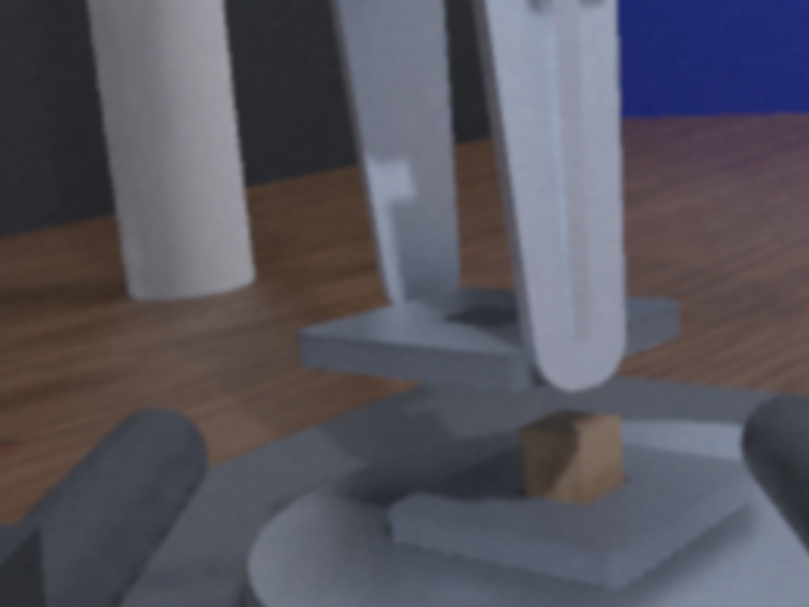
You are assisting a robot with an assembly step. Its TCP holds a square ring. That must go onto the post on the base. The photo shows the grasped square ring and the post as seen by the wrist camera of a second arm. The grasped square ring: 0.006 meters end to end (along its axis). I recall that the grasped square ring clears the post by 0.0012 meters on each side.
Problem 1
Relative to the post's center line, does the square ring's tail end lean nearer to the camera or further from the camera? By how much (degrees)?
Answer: further, 1.8°

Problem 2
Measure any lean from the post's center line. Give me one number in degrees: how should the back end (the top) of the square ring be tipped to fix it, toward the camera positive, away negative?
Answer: +1.8°

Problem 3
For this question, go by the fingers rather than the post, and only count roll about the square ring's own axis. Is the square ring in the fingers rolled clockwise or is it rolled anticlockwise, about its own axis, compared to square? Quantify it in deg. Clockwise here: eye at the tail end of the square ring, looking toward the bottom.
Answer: anticlockwise, 28.9°

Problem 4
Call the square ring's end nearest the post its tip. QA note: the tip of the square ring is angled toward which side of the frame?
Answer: Left
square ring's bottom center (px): [492, 350]
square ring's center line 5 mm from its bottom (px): [490, 321]
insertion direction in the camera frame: [0.09, 0.97, 0.21]
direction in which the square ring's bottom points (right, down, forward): [0.06, 0.98, 0.18]
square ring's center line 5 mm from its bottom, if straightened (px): [489, 321]
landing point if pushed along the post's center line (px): [499, 430]
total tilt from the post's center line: 2.5°
